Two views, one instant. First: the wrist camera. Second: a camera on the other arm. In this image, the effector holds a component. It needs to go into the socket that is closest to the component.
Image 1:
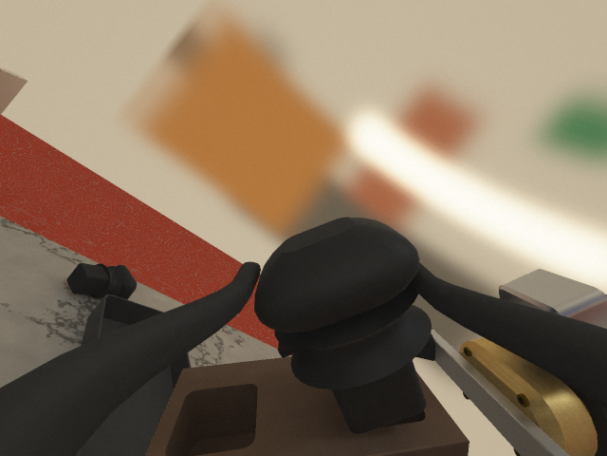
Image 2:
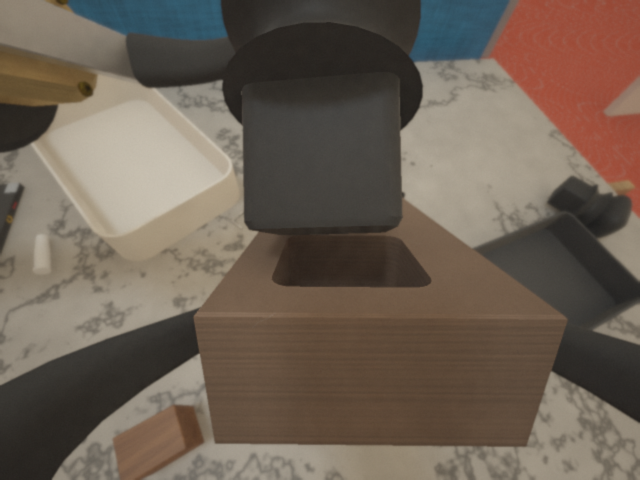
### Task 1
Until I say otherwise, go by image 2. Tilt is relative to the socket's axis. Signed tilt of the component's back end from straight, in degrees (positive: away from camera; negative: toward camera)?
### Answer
+20°

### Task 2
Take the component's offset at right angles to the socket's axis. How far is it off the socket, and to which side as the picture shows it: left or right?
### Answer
4.8 mm to the left

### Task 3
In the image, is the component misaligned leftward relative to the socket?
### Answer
Yes

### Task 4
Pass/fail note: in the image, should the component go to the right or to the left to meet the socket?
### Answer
To the right

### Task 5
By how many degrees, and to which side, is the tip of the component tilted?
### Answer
2° to the right

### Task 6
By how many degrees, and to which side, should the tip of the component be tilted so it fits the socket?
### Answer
2° to the left

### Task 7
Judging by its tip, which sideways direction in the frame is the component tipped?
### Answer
Right
